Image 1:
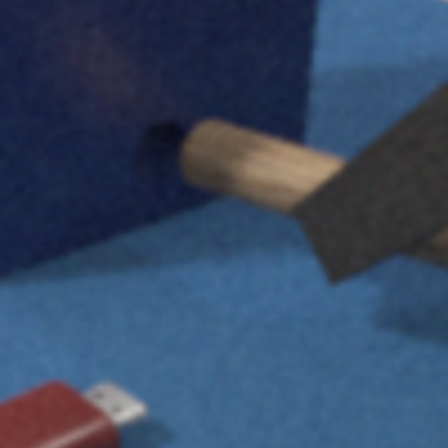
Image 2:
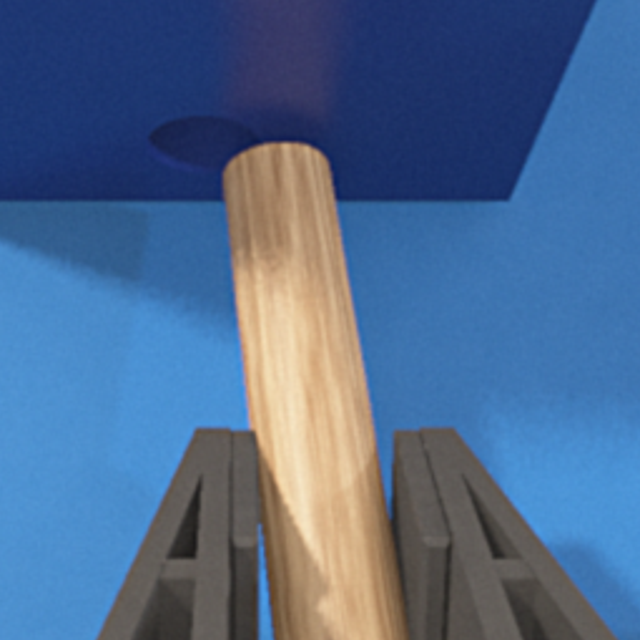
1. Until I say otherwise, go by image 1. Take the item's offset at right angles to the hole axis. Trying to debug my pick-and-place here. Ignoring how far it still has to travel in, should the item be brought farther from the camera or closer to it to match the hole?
Closer

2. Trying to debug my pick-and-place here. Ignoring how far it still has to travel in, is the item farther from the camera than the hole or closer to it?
Farther

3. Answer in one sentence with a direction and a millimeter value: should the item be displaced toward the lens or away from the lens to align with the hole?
It should be displaced 6.2 mm toward the lens.

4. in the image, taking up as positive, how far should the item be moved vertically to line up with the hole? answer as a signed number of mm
-3.4 mm

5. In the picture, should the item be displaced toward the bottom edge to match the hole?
Yes

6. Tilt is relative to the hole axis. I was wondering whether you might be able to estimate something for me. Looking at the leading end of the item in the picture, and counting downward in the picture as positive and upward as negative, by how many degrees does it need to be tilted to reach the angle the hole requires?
-8.0°

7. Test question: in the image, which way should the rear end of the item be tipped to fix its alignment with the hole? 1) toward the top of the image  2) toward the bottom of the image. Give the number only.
2

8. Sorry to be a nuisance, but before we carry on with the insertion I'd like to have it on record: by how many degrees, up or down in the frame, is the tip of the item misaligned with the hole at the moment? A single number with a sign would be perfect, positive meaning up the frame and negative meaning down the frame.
-8.0°
